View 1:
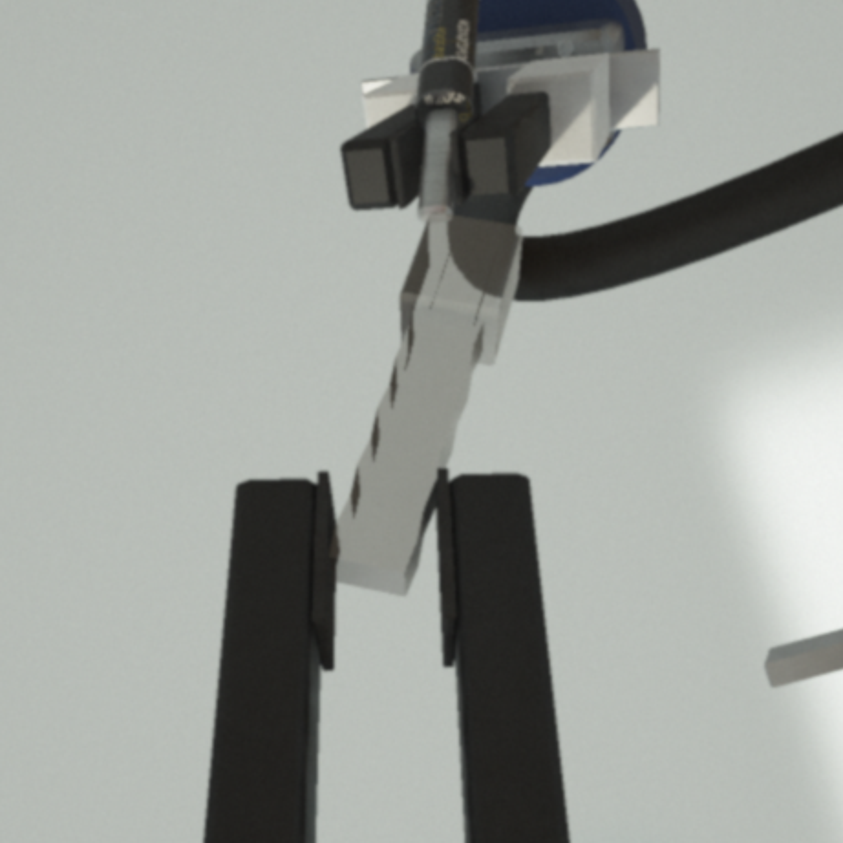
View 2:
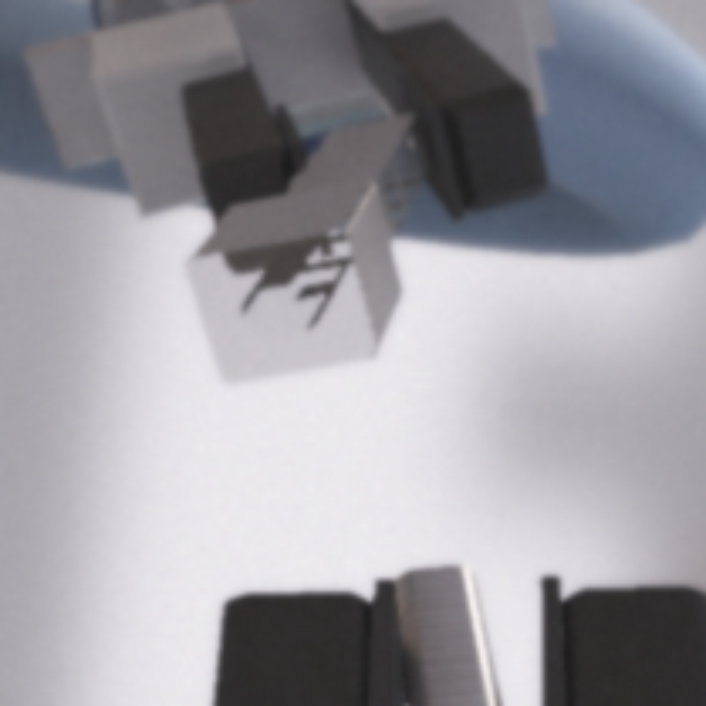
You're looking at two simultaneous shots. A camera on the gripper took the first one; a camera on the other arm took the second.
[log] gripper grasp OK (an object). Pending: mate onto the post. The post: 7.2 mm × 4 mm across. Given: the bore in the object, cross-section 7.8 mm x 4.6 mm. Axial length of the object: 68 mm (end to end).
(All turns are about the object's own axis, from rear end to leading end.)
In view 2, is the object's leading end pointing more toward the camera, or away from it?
toward
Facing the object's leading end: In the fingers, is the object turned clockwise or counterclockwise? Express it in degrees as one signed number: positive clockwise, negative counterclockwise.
0
